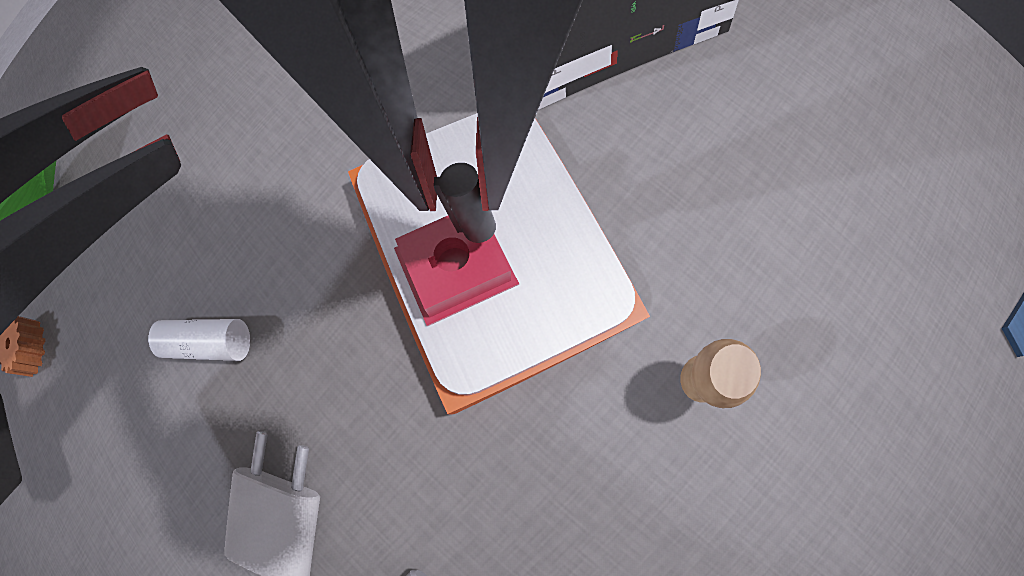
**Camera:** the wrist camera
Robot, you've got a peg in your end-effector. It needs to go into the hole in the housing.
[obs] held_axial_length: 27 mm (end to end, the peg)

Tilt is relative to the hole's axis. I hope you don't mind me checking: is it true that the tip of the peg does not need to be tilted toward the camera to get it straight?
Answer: Yes
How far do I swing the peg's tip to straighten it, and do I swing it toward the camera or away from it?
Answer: 4°, away from the camera
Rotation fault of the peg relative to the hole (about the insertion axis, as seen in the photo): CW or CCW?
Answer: CW
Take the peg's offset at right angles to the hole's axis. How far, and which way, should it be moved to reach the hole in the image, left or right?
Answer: 10 mm left
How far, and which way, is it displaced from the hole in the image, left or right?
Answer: 10 mm right
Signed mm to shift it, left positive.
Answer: 10 mm
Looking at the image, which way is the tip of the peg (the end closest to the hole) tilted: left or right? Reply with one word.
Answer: right
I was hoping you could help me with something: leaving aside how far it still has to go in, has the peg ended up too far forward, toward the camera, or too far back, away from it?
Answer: back
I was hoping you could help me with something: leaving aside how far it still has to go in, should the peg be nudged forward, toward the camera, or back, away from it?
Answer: forward
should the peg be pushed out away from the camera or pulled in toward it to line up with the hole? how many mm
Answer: pulled in toward the camera, 3 mm
